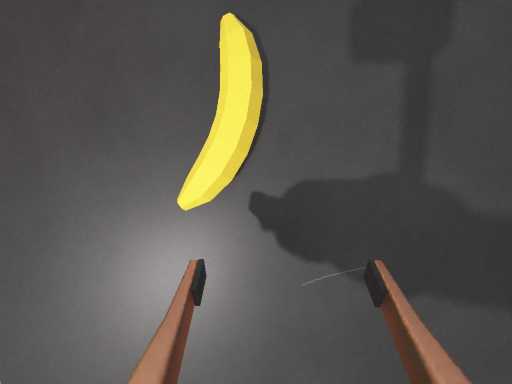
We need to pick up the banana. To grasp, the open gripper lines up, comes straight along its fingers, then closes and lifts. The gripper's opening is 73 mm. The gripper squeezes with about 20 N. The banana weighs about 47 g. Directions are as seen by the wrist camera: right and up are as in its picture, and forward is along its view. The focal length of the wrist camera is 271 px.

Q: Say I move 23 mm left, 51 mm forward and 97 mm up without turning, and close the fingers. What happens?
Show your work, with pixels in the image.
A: Open fingertips: (185, 95) and (297, 94)
Their height above the table: 9 mm
Way in: clear.
The fingers overlap it by 21 mm from their tips.
Width at the pads: 28 mm
Once gripped, the pads press on it about 5° from head-on.
Weight: about 47 g
Center of mass: (228, 117)
The pads can hold that.
Answer: It's held firmly, and lifts cleanly.

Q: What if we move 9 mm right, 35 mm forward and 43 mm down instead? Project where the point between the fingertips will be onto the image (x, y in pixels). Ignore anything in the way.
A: (293, 325)

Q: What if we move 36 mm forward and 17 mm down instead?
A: (278, 279)

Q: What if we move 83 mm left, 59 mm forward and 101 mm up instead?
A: (152, 92)

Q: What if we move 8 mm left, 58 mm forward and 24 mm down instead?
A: (263, 278)

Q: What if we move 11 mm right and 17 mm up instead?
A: (308, 230)

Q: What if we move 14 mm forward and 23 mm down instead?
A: (281, 304)

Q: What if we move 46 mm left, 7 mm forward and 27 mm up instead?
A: (187, 207)
